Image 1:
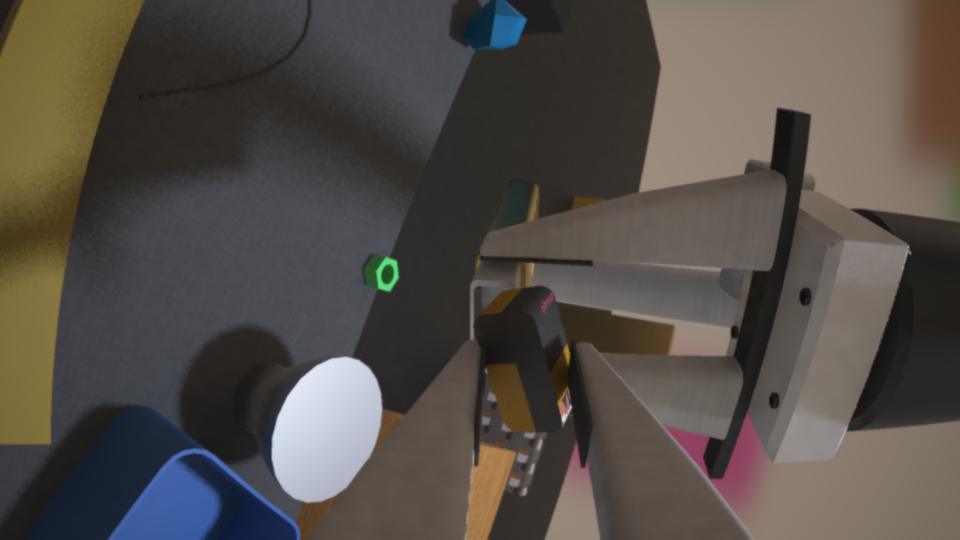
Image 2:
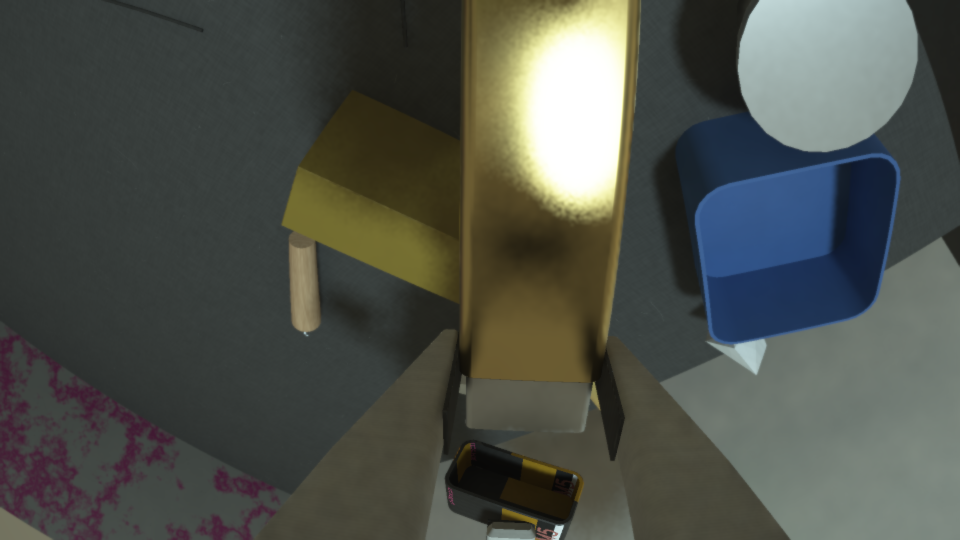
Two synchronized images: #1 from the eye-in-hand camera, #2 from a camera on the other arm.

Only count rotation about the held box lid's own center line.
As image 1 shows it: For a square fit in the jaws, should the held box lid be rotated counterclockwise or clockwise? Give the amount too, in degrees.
clockwise, 18°
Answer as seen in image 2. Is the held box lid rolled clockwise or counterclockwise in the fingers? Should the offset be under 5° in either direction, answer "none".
clockwise
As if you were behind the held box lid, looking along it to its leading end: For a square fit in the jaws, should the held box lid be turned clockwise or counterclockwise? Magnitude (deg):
clockwise, 18°
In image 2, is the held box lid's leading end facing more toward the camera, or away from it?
toward
